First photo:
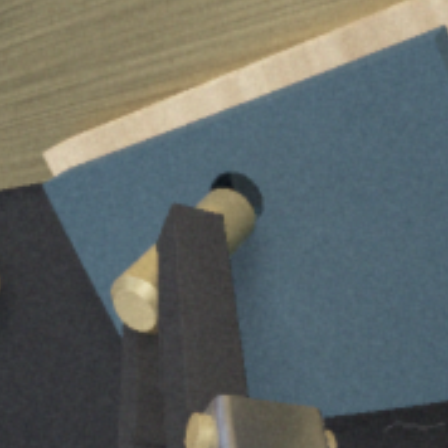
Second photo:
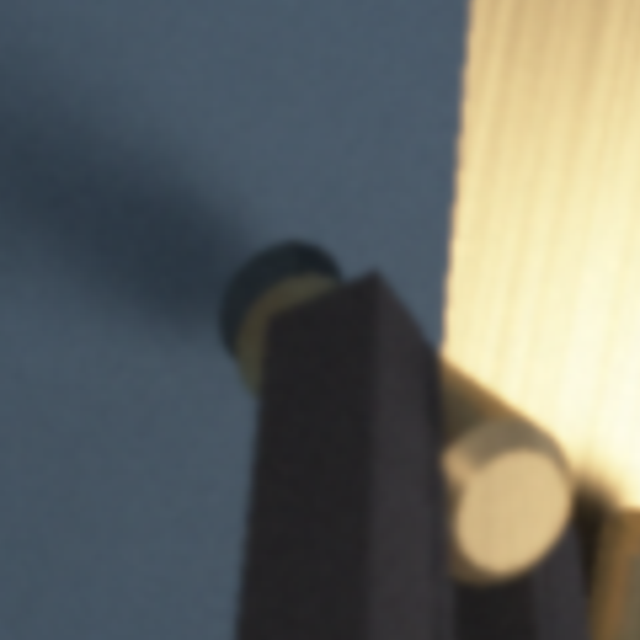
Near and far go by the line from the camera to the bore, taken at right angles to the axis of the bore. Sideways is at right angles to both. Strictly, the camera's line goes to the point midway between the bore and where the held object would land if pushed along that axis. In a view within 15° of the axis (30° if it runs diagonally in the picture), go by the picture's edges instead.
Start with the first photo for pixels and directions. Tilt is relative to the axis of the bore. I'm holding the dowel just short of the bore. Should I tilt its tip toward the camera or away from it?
Away from the camera.
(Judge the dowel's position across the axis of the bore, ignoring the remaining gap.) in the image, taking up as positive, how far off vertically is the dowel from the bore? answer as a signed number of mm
-1.3 mm
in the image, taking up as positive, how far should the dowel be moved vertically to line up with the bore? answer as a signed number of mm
+1.3 mm
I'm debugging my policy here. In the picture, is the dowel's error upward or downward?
Downward
